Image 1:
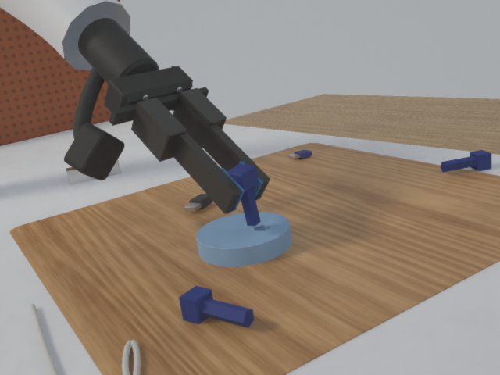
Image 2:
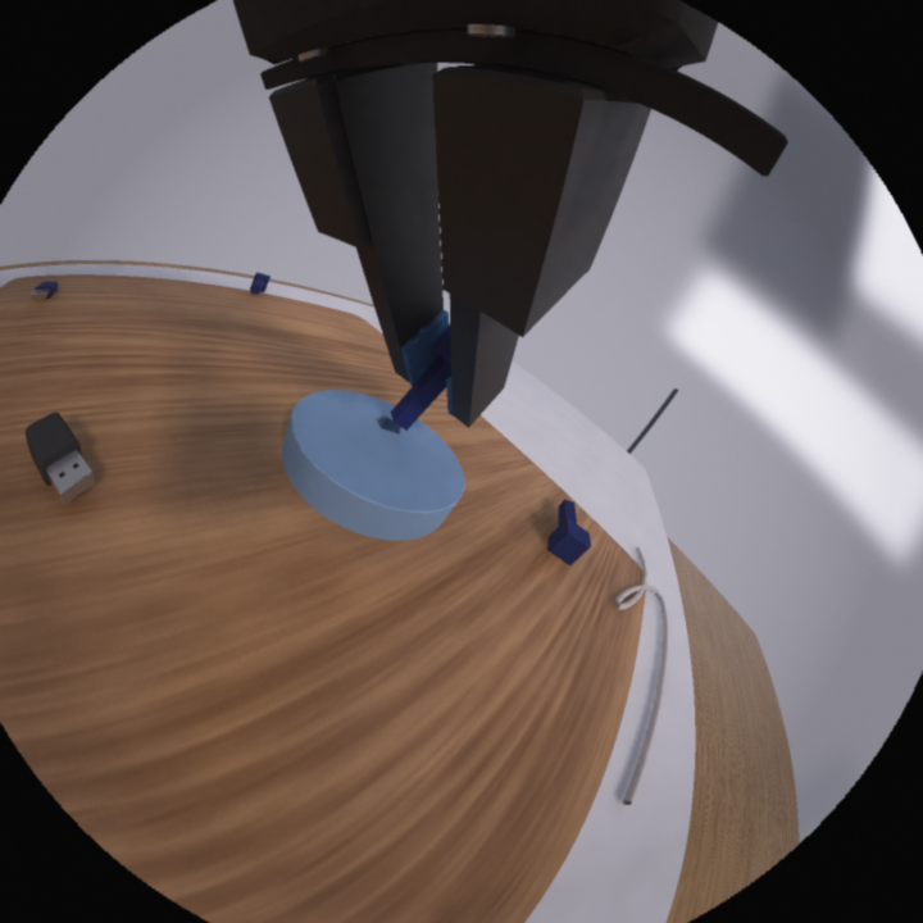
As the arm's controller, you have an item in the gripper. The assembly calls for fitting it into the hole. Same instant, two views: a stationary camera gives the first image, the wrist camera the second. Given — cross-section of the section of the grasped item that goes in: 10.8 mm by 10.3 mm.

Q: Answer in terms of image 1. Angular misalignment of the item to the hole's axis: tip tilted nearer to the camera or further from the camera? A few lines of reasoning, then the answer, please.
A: If it were straight, the item would be seen about 69° from end-on
It's seen about 59° from end-on
Its top leans 69 - 59 = 10° nearer to the camera, so its tip points further from the camera
Final answer: further

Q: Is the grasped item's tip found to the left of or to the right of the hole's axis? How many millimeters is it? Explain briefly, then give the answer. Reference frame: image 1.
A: Tip at (253, 222), hole at (261, 227)
Gap along the axis ≈ 5.9 mm
Pushed straight in, it lands at (254, 229)
Its miss has a component of 7.2 px to the left
Scale that way ≈ 1.29 px/mm
Offset = 7.2 / 1.29 = 5.6 mm
Final answer: left, 5.6 mm

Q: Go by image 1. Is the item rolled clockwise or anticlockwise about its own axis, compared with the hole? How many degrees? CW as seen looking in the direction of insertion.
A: clockwise, 11°

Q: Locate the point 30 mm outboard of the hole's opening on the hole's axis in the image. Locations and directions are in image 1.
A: (256, 191)

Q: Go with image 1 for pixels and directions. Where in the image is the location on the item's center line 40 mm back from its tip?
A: (242, 177)

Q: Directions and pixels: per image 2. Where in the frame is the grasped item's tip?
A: (400, 421)

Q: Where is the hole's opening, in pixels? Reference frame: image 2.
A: (388, 424)

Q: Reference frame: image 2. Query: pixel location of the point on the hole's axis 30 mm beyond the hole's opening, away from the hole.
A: (421, 364)

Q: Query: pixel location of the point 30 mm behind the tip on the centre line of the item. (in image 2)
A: (448, 367)

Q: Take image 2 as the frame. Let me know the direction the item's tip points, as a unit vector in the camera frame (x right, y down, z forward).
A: [-0.66, 0.63, 0.41]

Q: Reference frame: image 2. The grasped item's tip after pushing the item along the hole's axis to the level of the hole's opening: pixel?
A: (394, 432)

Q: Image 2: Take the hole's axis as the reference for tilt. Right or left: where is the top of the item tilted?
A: right
